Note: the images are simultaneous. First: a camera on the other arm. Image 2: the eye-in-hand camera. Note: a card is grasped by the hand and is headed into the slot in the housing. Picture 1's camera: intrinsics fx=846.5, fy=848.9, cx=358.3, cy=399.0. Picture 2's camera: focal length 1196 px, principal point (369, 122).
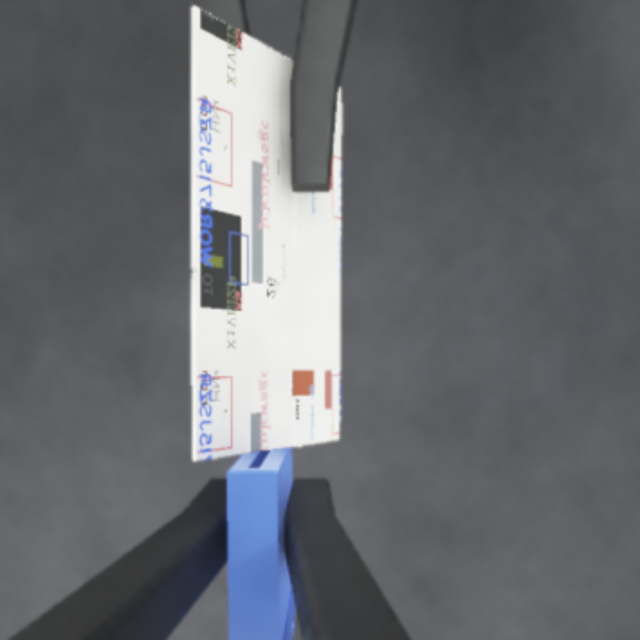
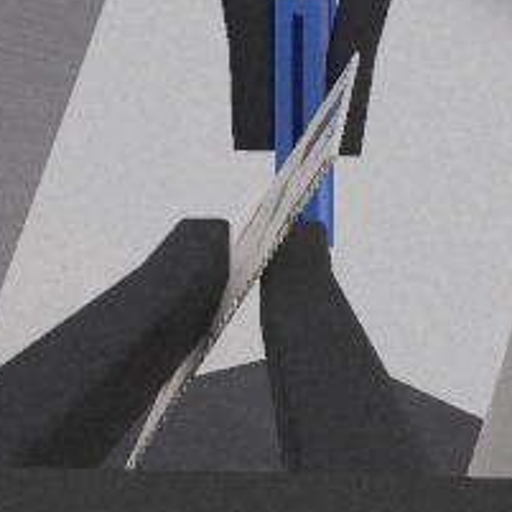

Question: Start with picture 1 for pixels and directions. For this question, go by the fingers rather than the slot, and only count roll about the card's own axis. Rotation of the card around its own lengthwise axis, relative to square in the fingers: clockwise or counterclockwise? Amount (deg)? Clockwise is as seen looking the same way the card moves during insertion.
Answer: clockwise, 31.6°
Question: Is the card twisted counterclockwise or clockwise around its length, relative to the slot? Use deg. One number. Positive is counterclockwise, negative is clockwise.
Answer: -31.6
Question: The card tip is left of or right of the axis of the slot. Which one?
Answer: right
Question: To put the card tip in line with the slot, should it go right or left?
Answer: left
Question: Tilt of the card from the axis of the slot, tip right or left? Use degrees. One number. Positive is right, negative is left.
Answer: -0.8
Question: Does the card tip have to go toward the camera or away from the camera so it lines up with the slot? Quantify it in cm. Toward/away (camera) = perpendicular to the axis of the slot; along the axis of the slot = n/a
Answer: toward, 0.3 cm
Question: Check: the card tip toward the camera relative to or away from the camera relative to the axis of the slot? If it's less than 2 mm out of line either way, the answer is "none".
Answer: away
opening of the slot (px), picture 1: (264, 452)
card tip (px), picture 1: (275, 449)
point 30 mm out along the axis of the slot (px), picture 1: (263, 313)
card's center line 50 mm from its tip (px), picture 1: (275, 220)
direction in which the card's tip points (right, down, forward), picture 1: [-0.01, 1.00, 0.04]
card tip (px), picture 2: (287, 163)
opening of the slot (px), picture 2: (297, 148)
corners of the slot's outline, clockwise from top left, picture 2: (292, 14), (303, 14), (302, 277), (291, 277)
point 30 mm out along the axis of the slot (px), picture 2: (285, 187)
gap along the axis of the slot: 0.0 cm
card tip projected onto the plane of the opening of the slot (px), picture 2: (287, 162)
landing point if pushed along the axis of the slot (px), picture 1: (275, 450)
